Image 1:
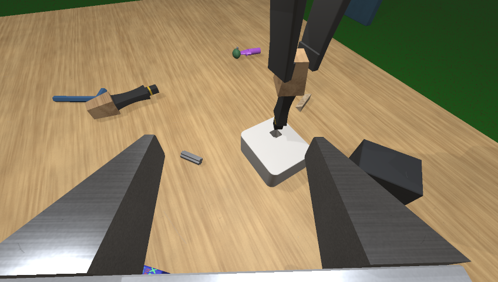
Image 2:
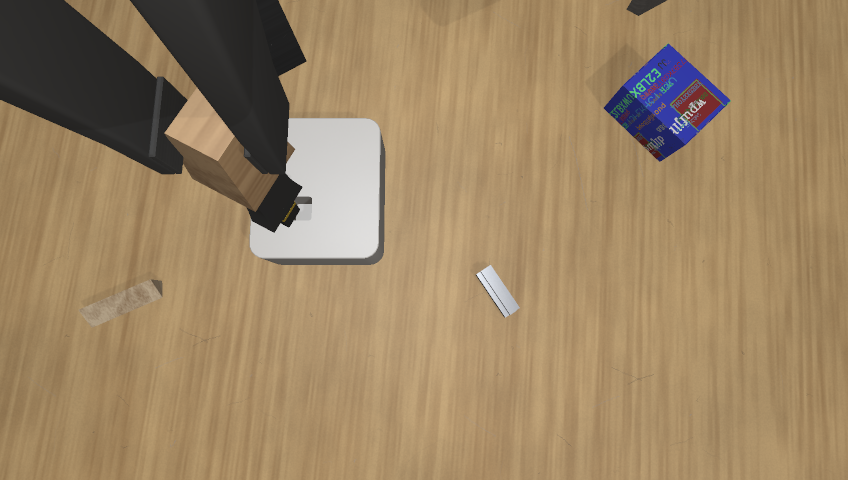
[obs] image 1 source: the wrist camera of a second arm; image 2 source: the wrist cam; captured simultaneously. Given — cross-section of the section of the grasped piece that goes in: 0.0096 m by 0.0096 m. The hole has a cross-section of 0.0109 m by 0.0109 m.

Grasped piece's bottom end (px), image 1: (277, 126)
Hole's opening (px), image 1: (275, 133)
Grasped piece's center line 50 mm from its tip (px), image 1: (286, 93)
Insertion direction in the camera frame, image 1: [-0.04, 0.61, 0.79]
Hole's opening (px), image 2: (299, 208)
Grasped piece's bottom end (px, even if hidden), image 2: (285, 213)
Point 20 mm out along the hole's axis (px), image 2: (287, 198)
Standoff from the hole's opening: 6.2 mm
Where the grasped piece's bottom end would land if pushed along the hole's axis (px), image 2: (289, 216)
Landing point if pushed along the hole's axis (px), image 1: (276, 129)
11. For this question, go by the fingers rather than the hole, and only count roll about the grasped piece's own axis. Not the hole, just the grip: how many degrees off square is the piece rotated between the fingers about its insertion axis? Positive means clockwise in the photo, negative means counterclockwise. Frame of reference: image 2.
27.4°
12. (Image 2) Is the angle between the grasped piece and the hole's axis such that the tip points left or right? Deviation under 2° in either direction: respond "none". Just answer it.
Left
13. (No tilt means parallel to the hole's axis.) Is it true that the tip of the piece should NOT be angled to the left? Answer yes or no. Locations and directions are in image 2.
yes
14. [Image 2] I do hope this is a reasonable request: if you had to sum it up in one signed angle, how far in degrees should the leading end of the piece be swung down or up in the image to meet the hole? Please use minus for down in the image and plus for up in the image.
+4.0°
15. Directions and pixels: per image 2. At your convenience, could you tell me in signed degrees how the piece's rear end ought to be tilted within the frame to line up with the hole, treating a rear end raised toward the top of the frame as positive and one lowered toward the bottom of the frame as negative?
-4.0°
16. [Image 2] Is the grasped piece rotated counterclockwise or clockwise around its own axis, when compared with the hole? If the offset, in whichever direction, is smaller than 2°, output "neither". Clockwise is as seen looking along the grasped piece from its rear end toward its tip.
Clockwise
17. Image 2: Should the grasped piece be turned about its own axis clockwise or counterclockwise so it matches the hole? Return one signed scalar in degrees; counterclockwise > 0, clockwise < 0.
27.5
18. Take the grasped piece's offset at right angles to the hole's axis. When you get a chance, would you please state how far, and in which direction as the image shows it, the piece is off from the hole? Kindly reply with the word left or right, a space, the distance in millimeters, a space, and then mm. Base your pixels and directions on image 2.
left 4.4 mm
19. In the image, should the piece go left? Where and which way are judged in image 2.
No
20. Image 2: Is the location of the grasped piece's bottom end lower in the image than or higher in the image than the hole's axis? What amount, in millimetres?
Lower, 3.6 mm
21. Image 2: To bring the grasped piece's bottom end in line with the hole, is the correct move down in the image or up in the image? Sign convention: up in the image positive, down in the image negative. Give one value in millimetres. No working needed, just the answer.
3.6
